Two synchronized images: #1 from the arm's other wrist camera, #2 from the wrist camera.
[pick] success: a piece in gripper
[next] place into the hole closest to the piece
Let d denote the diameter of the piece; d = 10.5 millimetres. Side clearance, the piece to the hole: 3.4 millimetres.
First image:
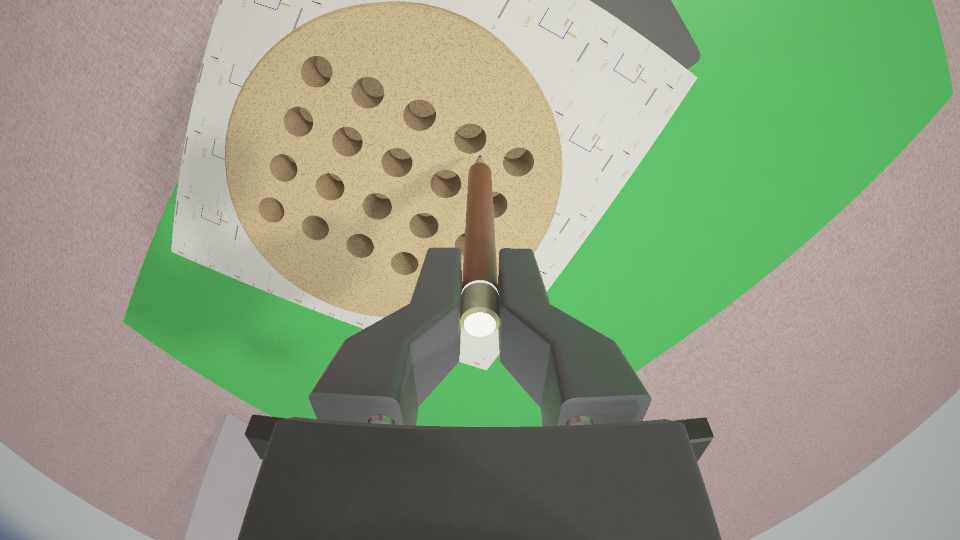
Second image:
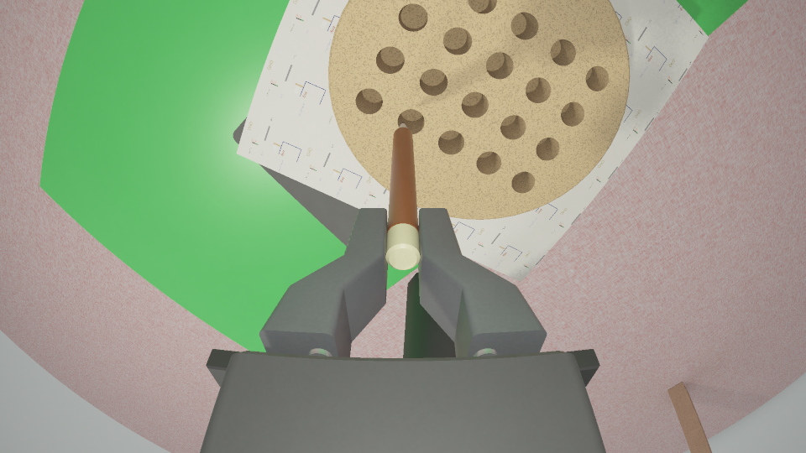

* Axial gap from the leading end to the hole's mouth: 15 mm
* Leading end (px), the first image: (479, 156)
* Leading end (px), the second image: (402, 122)
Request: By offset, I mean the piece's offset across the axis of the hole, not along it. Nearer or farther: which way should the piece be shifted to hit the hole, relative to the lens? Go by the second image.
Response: Farther
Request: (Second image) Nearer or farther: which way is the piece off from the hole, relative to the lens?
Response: Nearer
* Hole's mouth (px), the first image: (470, 138)
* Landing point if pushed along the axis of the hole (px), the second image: (404, 115)
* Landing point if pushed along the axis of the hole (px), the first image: (478, 146)
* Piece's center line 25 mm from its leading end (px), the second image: (402, 137)
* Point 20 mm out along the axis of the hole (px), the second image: (410, 132)
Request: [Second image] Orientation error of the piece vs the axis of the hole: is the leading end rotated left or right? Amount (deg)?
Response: 2.7° left
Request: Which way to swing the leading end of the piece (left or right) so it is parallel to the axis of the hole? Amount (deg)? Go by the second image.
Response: 2.7° right
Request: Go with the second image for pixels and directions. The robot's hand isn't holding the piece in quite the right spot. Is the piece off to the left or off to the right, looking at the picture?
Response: It's off to the left.
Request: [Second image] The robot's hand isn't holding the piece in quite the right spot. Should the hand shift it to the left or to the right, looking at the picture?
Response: It should shift it to the right.
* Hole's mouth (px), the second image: (411, 121)
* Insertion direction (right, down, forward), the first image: [-0.05, -0.57, 0.82]
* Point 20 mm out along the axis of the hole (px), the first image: (471, 151)
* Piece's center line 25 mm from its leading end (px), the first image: (479, 174)
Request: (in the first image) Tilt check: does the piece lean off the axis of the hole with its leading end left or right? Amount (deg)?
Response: 2.6° right
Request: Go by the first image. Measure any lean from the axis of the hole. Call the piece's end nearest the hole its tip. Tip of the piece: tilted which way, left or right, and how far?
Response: 2.6° to the right
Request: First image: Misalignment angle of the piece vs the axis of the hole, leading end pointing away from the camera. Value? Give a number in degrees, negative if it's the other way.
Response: 0.6
